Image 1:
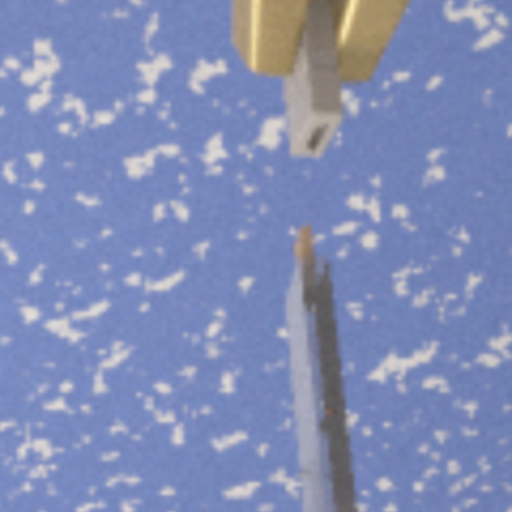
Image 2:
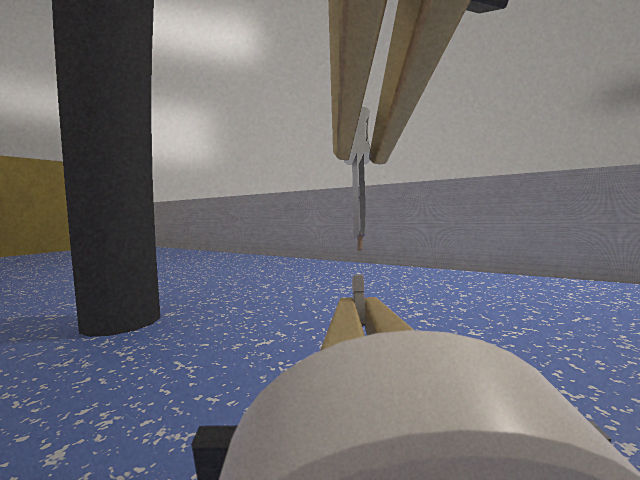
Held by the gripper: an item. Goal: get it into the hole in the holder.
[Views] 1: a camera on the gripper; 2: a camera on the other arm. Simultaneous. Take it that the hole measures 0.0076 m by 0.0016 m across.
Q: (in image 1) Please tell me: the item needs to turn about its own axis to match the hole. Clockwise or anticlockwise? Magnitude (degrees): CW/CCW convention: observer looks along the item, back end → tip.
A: Can't tell exactly from this view: probably between 37° clockwise and 2° clockwise. A closer look or another angle would help.
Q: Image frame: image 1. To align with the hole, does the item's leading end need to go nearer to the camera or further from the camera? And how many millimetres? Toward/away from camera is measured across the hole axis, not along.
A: nearer, 1.9 mm
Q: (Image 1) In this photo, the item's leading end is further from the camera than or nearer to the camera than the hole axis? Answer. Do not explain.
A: further
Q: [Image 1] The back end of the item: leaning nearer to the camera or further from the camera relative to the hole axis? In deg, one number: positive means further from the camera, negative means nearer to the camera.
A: -3
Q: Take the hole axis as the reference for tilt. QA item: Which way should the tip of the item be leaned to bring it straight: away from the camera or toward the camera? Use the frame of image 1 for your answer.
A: The tip should be leaned 3° toward the camera.
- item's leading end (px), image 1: (302, 236)
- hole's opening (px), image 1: (317, 137)
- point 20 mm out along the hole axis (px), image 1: (330, 261)
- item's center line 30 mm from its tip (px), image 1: (322, 438)
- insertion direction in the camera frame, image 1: [-0.04, -0.88, 0.48]
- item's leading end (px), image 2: (360, 249)
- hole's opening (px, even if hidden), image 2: (357, 276)
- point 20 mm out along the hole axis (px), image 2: (355, 238)
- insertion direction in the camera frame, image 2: [0.01, 0.95, -0.30]
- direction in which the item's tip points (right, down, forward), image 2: [0.00, 0.97, -0.25]
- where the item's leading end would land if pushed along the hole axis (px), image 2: (361, 277)
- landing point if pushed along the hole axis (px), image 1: (293, 147)
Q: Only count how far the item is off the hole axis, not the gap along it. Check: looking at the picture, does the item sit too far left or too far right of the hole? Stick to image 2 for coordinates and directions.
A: Too far right
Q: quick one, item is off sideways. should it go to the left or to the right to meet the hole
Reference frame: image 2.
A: to the left
